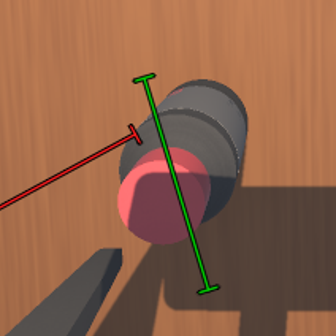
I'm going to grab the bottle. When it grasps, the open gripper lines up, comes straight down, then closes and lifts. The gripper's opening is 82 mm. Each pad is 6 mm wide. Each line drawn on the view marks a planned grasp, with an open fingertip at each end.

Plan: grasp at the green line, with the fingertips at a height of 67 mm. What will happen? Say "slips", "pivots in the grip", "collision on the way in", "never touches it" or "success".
success
